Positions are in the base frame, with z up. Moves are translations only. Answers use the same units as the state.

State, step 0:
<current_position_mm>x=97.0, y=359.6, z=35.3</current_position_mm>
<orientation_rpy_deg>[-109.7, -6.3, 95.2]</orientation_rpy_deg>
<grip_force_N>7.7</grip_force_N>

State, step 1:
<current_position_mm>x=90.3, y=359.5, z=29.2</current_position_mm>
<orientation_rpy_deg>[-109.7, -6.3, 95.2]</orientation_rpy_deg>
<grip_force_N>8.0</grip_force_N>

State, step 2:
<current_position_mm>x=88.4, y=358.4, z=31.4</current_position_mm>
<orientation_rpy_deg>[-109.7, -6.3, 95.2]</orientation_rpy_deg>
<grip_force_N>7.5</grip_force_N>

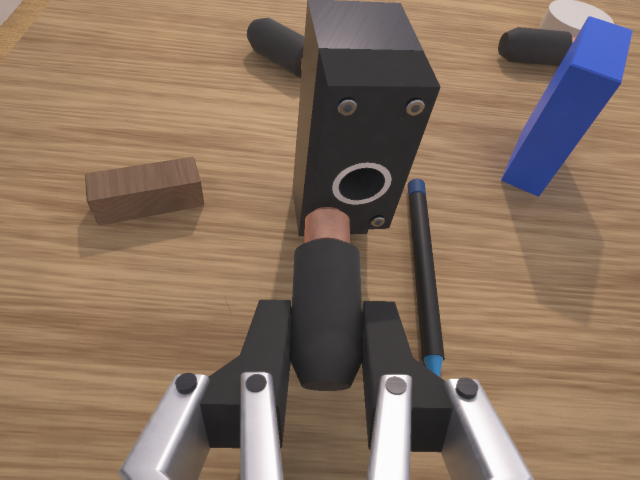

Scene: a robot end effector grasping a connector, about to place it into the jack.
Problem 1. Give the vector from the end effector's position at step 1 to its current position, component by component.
x=-1.9, y=-1.1, z=2.2
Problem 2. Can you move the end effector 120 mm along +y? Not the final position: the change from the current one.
x=0.0, y=120.0, z=0.0
